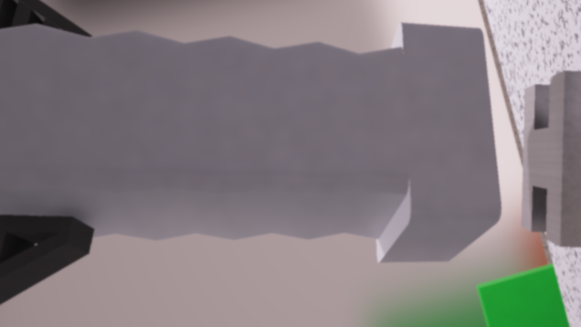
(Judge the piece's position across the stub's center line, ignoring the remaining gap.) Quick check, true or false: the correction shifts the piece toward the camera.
True
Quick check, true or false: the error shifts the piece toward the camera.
False
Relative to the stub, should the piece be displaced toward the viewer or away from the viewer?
Toward the viewer
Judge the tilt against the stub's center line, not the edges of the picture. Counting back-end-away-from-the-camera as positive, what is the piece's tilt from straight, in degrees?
-9.0 degrees
